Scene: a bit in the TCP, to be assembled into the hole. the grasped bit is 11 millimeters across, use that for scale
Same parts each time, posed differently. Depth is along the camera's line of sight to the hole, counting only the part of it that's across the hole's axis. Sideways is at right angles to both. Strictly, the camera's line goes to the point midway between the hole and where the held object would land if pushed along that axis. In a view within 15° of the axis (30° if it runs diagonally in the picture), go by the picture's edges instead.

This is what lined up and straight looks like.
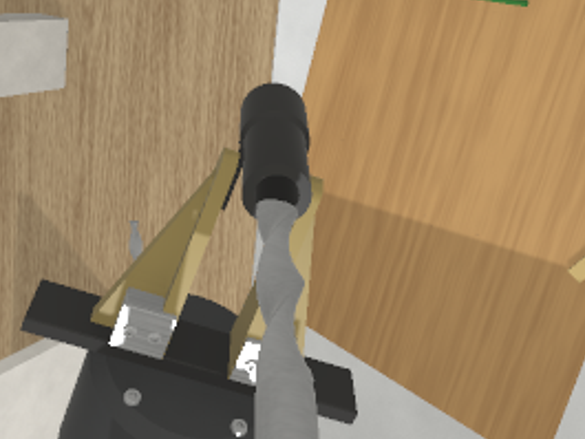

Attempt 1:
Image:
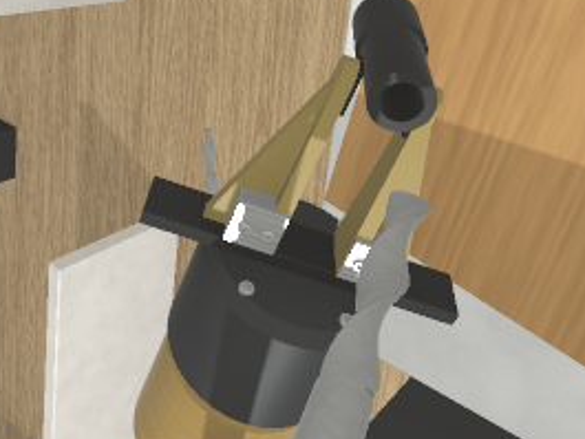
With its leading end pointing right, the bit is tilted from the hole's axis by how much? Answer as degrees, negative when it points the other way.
17.0

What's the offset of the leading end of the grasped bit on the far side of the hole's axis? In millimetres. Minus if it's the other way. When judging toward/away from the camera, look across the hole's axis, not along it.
14.9

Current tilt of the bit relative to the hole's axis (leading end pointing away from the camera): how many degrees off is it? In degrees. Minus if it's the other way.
6.4

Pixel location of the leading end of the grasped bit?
(410, 201)

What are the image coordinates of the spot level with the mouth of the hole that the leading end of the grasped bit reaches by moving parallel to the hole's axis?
(401, 148)

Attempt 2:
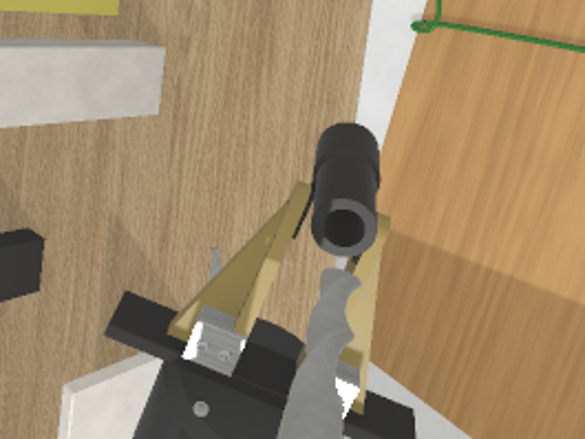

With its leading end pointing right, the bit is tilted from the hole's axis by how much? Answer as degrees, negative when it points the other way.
3.5

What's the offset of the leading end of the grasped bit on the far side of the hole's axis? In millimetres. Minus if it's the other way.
4.1

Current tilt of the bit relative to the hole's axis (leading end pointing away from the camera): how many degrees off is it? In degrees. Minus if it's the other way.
11.1

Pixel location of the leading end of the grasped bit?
(341, 278)

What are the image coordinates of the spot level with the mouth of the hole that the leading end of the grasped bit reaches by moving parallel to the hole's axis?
(343, 240)

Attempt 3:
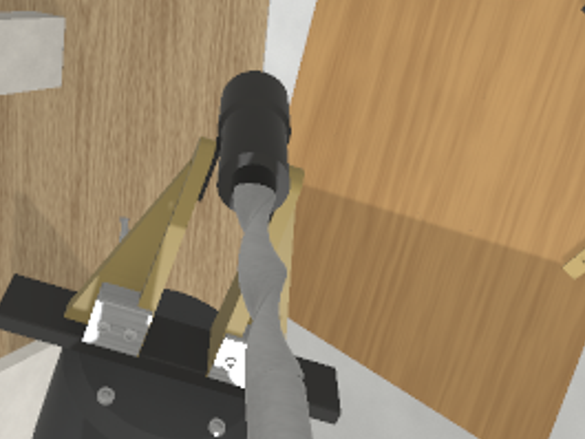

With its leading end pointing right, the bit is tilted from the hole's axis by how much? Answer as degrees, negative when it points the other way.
-4.0

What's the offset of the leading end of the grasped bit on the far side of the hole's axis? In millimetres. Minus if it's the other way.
1.6

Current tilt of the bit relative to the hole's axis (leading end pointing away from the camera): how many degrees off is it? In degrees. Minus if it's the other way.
-3.8

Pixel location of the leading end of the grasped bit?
(254, 191)

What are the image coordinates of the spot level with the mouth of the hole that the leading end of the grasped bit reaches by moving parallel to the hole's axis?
(254, 190)

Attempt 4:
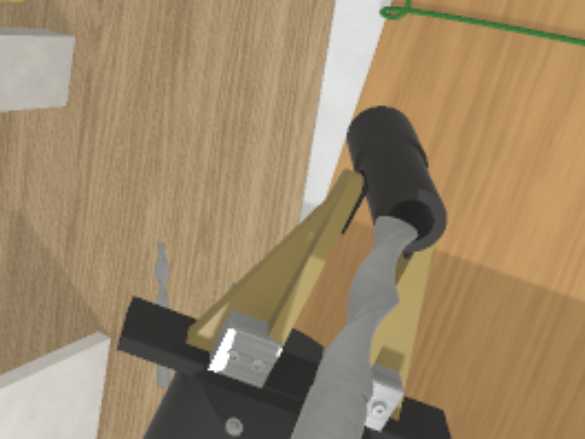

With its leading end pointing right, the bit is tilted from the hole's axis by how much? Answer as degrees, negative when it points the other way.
19.0

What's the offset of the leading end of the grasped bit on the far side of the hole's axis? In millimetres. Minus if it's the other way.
-1.8

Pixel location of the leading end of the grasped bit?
(397, 227)

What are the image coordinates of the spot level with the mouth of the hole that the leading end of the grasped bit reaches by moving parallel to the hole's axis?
(394, 219)

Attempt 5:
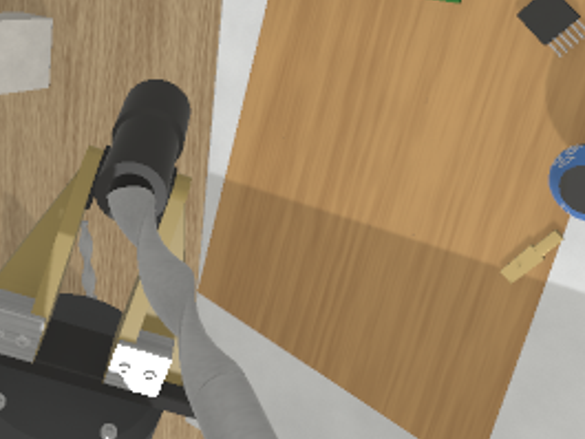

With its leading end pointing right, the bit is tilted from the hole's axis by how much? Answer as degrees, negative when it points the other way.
-25.8

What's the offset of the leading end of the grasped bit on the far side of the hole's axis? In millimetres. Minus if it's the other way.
-5.7

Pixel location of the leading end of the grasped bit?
(128, 194)

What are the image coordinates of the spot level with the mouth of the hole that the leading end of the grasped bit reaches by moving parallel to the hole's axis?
(134, 175)

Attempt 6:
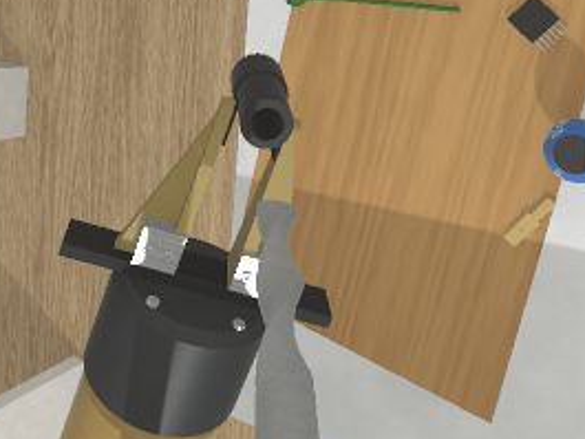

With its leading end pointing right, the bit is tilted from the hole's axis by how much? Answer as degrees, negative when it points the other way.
4.8

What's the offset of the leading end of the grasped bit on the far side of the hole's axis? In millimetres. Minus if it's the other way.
-3.7

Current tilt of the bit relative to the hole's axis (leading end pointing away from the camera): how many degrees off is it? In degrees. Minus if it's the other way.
-3.6

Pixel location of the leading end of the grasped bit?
(277, 208)

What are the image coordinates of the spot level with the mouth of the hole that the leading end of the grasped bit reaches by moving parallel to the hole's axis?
(259, 116)

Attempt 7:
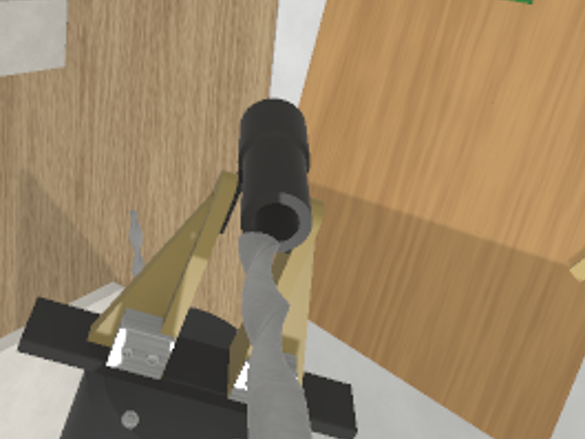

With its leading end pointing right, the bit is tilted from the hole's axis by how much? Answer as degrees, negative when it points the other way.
-3.4

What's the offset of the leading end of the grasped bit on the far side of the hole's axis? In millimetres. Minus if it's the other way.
5.1

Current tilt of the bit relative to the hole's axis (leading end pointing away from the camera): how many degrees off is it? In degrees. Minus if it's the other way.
9.1

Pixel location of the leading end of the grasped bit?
(258, 241)

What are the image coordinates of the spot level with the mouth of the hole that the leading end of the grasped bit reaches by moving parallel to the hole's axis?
(258, 238)
